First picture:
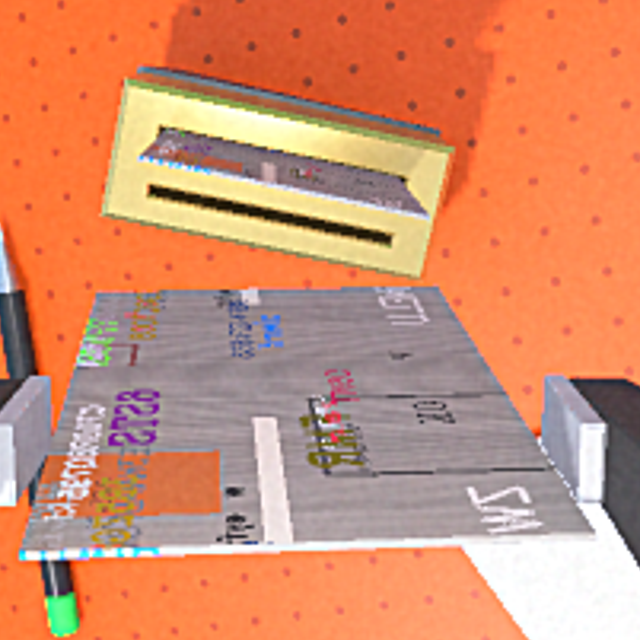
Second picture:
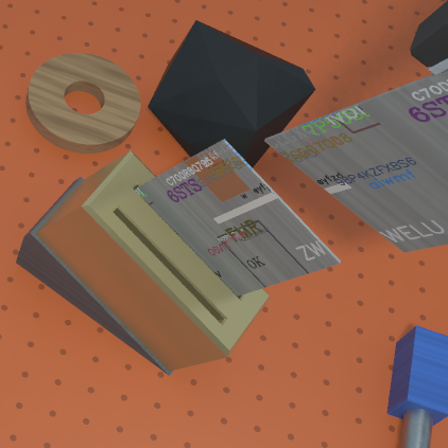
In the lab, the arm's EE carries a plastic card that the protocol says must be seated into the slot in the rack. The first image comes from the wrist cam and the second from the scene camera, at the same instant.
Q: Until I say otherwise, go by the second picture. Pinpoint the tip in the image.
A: (335, 196)
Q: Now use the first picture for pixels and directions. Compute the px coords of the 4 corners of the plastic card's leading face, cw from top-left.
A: (105, 291), (428, 285), (428, 290), (106, 296)
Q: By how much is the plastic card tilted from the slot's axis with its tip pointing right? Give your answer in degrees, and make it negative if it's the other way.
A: -2.9
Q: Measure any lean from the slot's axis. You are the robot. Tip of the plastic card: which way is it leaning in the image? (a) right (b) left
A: b
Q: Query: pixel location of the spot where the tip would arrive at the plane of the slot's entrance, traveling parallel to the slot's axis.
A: (269, 213)
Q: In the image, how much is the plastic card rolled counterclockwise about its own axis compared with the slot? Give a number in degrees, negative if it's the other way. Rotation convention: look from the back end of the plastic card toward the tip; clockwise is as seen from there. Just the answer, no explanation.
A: 12.0
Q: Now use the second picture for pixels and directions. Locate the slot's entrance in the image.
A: (170, 265)
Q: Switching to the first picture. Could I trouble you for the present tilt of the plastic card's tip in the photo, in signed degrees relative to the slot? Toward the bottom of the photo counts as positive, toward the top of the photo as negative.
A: -4.2°
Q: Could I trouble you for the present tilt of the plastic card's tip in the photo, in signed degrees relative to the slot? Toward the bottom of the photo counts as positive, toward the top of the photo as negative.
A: -4.2°
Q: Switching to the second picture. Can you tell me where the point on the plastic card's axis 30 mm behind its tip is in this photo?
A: (419, 173)
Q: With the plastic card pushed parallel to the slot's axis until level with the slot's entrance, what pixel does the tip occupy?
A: (169, 263)
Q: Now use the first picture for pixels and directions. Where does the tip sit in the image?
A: (269, 290)
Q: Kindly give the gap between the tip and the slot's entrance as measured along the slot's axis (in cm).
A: 8.41 cm
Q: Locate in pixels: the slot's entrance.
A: (271, 215)
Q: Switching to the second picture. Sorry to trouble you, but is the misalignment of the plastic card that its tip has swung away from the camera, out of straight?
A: Yes
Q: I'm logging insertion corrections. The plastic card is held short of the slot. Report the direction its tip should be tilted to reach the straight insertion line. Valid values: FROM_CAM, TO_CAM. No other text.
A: TO_CAM
